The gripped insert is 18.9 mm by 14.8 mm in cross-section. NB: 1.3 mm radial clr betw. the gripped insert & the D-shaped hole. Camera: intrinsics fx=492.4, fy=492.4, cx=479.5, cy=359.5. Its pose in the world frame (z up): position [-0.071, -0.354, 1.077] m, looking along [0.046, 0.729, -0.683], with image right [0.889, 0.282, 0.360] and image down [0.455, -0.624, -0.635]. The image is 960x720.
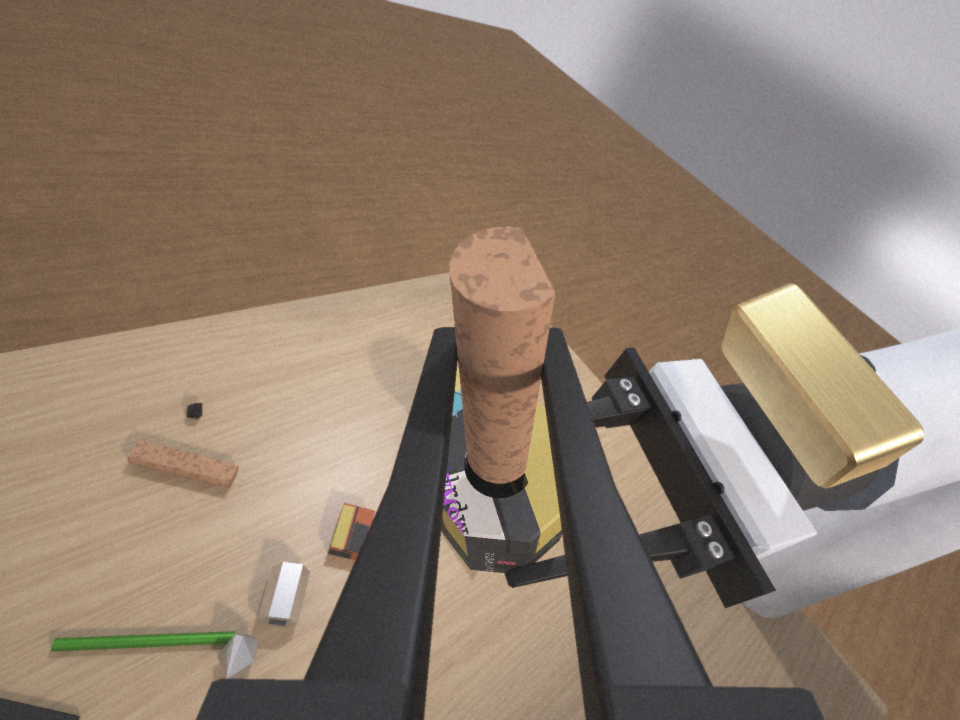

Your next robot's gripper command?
It's lined up and straight, so slide it straight in.

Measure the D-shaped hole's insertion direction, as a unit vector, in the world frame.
[0.31, 0.27, -0.91]

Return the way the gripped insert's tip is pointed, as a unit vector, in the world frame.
[0.30, 0.27, -0.91]
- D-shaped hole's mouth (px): (498, 463)
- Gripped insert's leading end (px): (499, 452)
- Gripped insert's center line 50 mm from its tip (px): (503, 357)

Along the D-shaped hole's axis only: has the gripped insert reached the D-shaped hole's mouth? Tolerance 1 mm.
No
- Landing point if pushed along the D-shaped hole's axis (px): (498, 464)
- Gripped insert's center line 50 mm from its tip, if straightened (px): (503, 357)
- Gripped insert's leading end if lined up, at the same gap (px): (499, 451)
